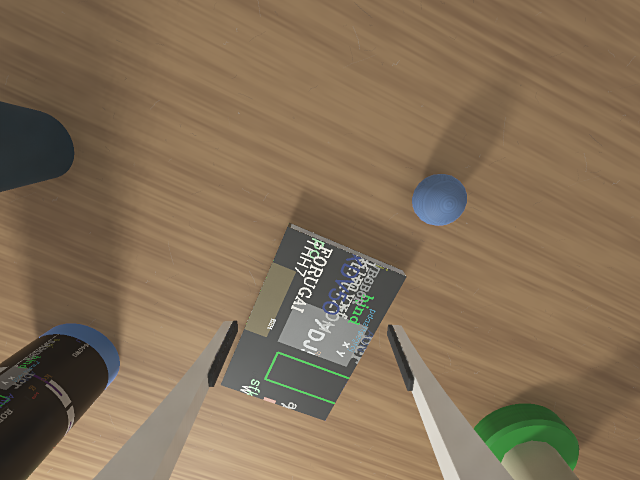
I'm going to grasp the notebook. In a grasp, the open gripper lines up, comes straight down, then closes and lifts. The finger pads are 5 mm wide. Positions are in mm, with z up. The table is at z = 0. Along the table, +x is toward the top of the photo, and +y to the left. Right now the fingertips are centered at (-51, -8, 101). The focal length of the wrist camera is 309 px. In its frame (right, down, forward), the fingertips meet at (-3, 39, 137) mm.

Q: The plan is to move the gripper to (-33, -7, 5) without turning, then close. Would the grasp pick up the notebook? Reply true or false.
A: false
